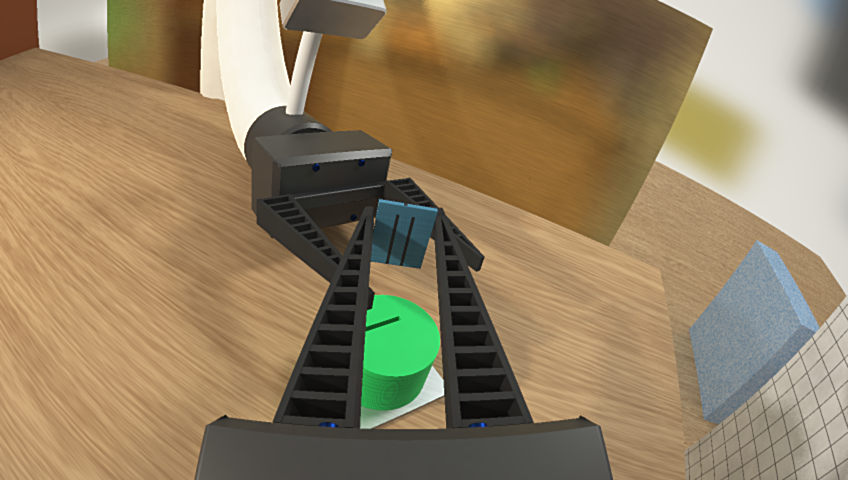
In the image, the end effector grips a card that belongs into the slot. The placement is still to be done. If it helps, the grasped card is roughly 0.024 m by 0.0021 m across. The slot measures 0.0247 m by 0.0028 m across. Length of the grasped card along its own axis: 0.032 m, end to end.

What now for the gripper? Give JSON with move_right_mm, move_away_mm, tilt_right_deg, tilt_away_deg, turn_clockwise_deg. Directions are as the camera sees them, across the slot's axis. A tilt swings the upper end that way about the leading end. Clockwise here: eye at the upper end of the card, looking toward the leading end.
{"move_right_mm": 0.1, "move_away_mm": -0.1, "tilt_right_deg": 0, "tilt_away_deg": 0, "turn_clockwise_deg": -31}
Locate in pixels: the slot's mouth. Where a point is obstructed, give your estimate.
[380, 324]
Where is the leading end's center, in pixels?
[394, 263]
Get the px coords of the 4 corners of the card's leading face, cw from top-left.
[368, 258], [420, 266], [420, 269], [367, 261]
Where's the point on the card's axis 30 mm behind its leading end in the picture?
[407, 209]
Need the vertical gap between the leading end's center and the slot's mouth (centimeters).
4.27 cm
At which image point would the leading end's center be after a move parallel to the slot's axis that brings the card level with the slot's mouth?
[380, 324]
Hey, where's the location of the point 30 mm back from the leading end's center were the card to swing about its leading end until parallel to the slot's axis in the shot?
[407, 209]
